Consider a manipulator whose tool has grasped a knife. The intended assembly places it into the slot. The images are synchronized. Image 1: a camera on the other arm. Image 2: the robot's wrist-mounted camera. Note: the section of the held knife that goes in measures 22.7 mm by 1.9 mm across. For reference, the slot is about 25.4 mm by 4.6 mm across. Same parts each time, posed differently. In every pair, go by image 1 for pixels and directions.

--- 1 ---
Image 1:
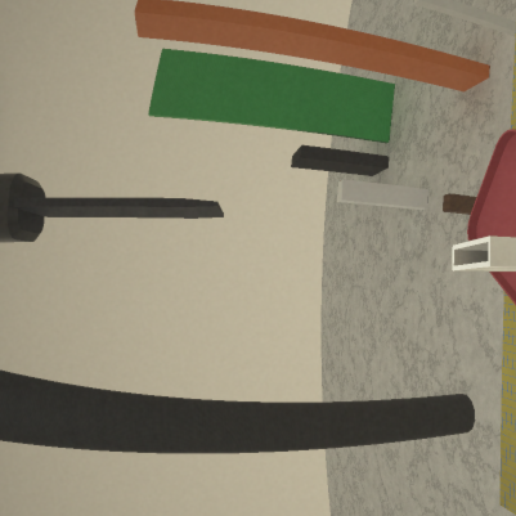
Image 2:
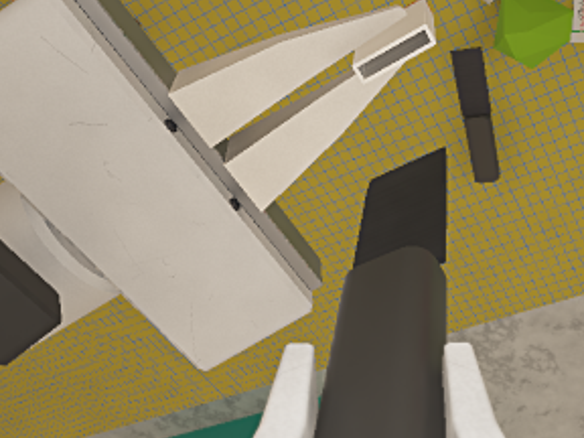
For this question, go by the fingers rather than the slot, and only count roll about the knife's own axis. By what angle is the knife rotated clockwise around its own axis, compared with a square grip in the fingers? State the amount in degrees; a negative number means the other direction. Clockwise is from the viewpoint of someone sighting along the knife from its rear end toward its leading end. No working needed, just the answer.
-29
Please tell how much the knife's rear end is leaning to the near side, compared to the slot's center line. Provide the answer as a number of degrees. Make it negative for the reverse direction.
+3

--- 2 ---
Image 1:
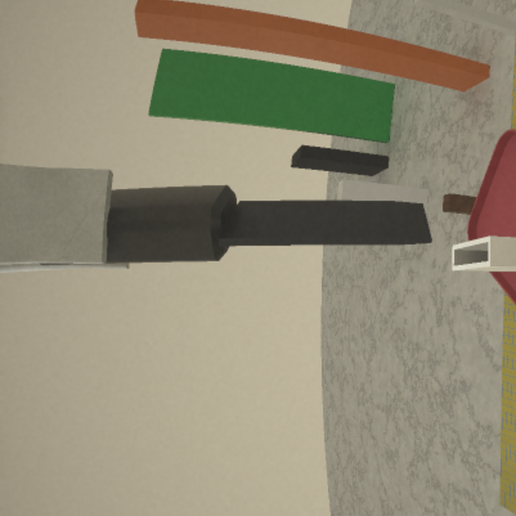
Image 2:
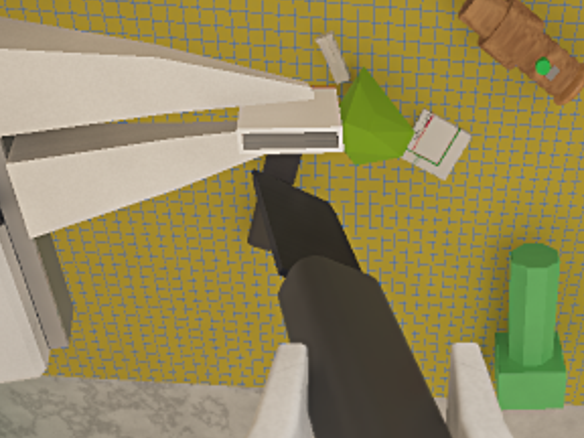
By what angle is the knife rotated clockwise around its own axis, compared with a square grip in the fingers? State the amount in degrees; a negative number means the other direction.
+31
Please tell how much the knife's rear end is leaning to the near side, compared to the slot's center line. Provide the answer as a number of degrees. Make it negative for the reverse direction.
-8
